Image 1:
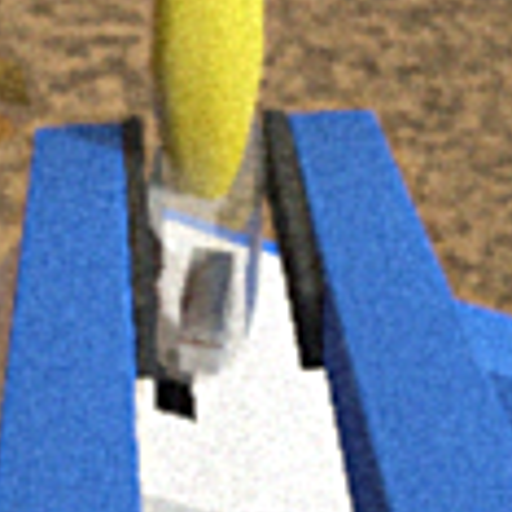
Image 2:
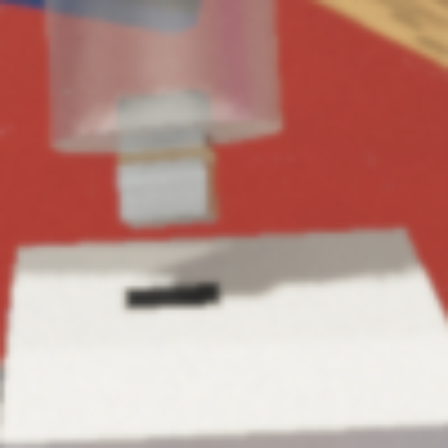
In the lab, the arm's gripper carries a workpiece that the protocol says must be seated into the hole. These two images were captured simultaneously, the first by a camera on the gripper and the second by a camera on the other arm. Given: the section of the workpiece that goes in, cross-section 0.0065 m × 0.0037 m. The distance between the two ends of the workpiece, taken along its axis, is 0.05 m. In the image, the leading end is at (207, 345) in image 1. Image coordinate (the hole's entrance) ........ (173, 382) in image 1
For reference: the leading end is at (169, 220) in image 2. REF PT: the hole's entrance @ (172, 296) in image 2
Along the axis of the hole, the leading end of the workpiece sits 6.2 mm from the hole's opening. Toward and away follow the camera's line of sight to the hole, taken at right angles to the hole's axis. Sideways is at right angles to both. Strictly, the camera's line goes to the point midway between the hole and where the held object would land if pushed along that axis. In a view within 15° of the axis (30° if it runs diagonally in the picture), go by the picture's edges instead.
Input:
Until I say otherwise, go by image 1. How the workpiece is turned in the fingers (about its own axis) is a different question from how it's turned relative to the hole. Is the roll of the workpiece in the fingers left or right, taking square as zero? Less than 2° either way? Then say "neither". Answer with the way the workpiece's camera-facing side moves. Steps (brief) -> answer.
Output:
Across its leading end, its midline runs from (186, 342) to (227, 348)
Square in the fingers, that would run from (186, 346) to (228, 344)
So it's rolled about 14° left
Answer: left

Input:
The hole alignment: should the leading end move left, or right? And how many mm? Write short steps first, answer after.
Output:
Leading end at (207, 345), hole at (173, 382)
Gap along the axis ≈ 6.2 mm
Pushed straight in, it lands at (172, 382)
Its miss has a component of 1.4 px left
Scale that way ≈ 11.14 px/mm
Offset = 1.4 / 11.14 = 0.1 mm
Answer: 0.1 mm right

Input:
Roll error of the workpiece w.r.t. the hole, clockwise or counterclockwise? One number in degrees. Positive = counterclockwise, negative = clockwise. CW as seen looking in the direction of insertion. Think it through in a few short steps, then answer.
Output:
Across its leading end, its midline runs from (186, 342) to (227, 348)
Matched to the hole, that would run from (186, 346) to (228, 344)
So it's rolled about 14° clockwise
Answer: -14

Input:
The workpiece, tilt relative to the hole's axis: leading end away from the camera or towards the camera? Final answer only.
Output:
away

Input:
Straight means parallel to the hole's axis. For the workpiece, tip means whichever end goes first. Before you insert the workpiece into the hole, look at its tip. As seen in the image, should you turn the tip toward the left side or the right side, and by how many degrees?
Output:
The left side, 24 degrees

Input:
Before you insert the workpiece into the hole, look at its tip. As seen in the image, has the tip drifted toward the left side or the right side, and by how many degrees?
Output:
The right side, 24 degrees
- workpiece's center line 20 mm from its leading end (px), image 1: (207, 195)
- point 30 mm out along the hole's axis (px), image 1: (359, 186)
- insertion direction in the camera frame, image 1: [-0.47, 0.65, 0.60]
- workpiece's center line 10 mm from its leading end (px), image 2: (163, 91)
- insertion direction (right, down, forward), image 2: [0.06, 0.93, 0.37]
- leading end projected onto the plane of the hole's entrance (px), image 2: (172, 296)

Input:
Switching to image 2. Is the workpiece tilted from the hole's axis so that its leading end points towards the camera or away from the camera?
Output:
towards

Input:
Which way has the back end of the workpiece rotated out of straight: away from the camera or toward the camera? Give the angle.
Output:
Away from the camera, 31°
